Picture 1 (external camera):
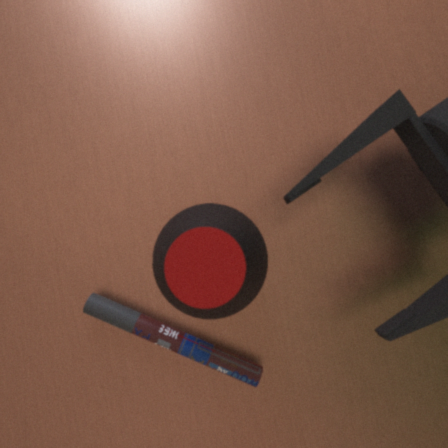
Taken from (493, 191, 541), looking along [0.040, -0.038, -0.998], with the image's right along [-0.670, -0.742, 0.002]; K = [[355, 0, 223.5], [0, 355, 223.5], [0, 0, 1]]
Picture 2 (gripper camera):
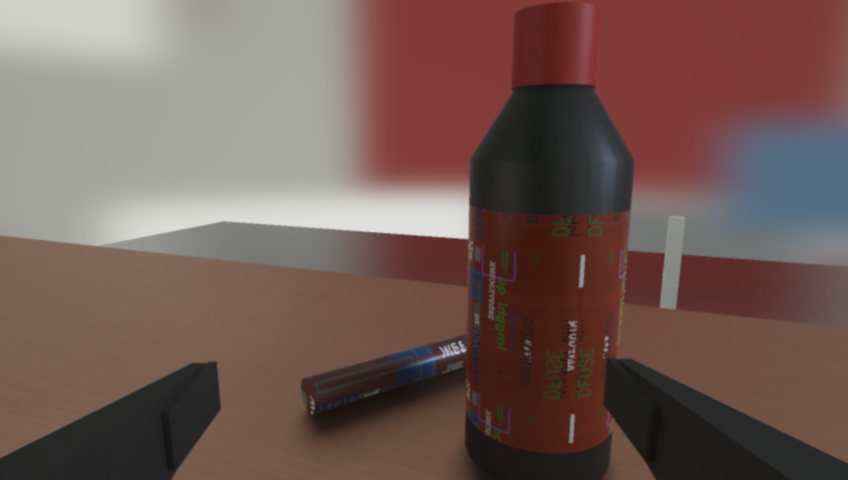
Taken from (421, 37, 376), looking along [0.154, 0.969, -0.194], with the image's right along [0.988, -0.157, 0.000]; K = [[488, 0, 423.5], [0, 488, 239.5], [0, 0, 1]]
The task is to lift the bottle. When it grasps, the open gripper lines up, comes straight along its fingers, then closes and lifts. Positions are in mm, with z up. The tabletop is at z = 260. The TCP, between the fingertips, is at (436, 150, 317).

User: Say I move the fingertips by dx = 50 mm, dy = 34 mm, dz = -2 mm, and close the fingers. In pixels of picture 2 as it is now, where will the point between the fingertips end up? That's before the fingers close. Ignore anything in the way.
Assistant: (548, 328)

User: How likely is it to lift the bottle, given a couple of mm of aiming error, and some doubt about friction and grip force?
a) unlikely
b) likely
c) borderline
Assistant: a
